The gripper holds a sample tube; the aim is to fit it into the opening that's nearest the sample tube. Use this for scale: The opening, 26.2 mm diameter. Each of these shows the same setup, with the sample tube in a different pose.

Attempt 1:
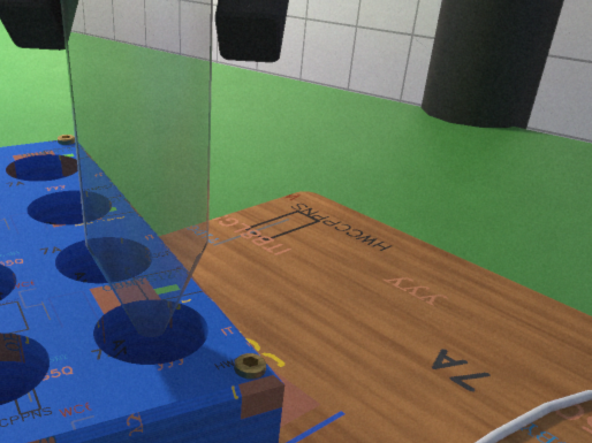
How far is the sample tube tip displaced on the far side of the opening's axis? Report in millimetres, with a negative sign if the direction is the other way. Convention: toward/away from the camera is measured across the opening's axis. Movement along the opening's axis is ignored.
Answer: 0.0
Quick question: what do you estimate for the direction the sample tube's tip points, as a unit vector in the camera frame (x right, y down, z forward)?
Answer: [-0.01, 0.81, 0.59]

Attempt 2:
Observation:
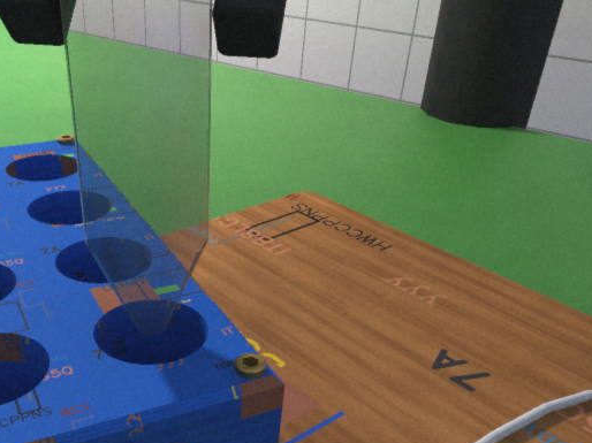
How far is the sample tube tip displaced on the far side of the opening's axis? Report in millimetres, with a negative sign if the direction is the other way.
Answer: -0.2
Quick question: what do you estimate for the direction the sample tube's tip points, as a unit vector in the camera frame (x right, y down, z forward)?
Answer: [-0.01, 0.81, 0.59]

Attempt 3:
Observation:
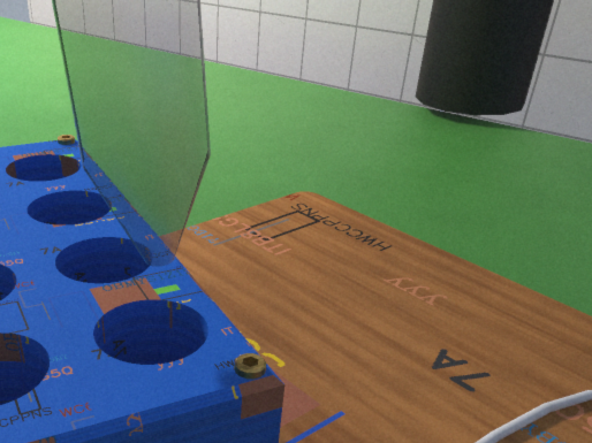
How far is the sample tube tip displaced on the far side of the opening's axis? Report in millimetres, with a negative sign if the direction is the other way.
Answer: 3.9
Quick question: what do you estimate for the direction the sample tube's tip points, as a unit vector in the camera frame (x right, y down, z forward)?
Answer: [0.08, 0.81, 0.59]

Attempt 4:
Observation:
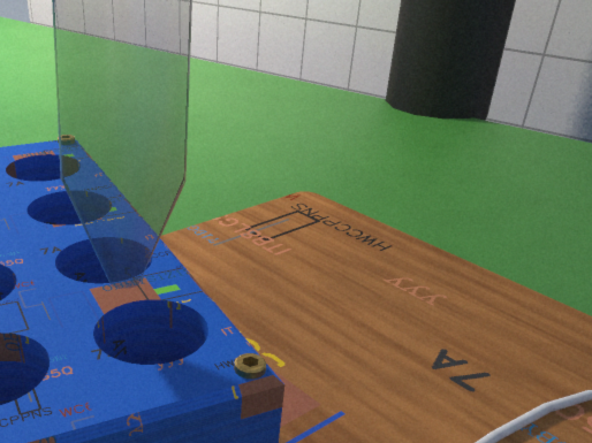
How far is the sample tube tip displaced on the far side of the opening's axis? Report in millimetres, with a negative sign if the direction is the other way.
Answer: 2.1
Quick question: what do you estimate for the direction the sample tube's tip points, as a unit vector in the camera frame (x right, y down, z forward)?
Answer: [-0.05, 0.90, 0.44]

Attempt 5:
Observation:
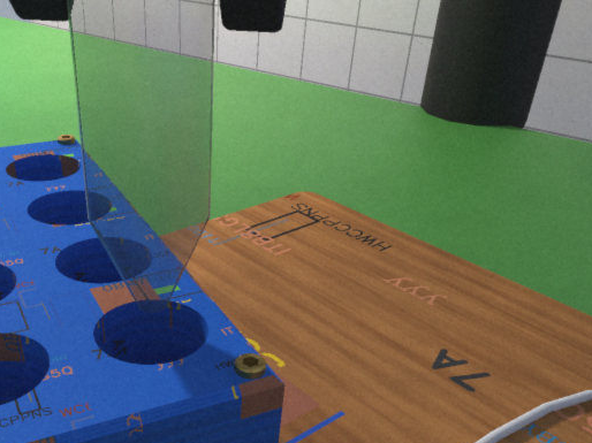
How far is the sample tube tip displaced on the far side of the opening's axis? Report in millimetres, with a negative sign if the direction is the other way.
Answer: 3.4
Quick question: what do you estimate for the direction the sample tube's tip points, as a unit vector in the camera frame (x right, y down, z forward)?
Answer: [-0.01, 0.81, 0.59]

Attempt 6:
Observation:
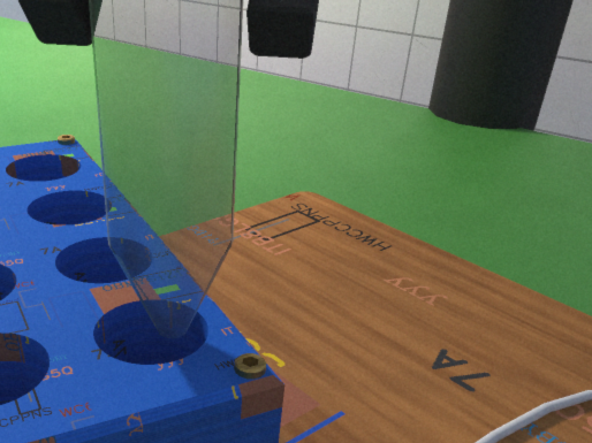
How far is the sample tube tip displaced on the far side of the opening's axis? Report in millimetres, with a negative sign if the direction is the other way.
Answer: -2.4
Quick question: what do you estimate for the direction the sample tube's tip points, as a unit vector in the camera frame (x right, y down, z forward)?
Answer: [-0.01, 0.81, 0.59]

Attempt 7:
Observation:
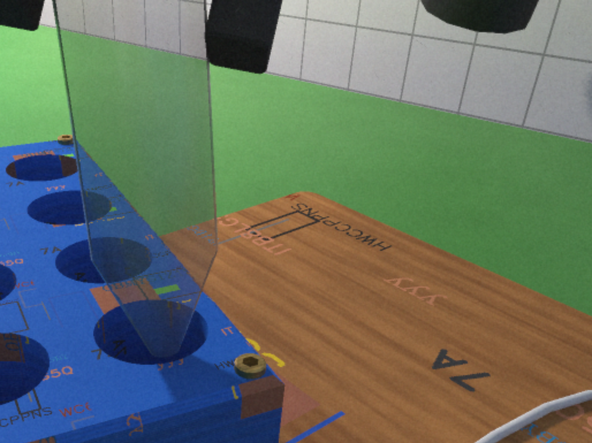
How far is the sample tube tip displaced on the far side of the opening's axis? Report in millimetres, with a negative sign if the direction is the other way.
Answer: -8.8
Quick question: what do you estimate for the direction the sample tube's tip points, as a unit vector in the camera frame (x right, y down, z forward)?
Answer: [0.06, 0.87, 0.49]

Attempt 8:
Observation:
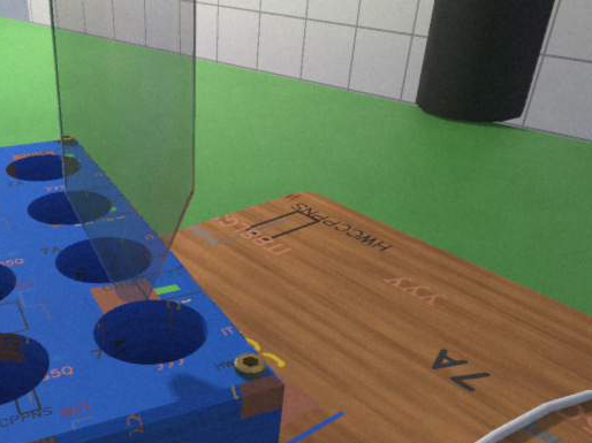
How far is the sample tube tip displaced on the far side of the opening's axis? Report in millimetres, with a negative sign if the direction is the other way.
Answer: -3.8
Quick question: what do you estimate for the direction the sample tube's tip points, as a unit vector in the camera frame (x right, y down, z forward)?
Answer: [-0.01, 0.89, 0.46]
